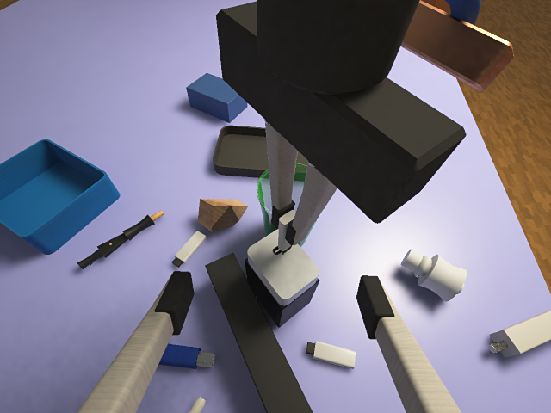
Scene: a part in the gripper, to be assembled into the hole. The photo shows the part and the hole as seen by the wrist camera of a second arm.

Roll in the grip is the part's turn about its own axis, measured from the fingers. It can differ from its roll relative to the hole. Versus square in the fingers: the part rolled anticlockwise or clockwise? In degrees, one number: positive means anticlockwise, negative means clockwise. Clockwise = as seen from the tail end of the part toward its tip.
3

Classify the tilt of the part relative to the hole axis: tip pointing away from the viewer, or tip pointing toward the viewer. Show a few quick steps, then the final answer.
If it were straight, the part would be seen about 27° from end-on
It's seen about 30° from end-on
Its tail end leans 30 - 27 = 3° away from the viewer, so its tip points toward the viewer
So: toward

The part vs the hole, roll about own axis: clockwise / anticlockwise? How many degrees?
anticlockwise, 3°

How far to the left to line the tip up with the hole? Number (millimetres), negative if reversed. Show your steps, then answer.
Tip at (286, 248), hole at (279, 249)
Gap along the axis ≈ 2.2 mm
Pushed straight in, it lands at (286, 249)
Its miss has a component of 6.9 px to the right
Scale that way ≈ 1.13 px/mm
Offset = 6.9 / 1.13 = 6.1 mm
So: 6.1

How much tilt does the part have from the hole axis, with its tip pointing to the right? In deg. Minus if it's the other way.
2

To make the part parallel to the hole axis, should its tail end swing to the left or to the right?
right
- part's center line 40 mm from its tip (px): (288, 222)
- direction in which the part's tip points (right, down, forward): [-0.02, 0.64, 0.77]
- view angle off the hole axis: 27°
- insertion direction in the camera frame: [-0.05, 0.59, 0.81]
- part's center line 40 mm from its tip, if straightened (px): (289, 224)
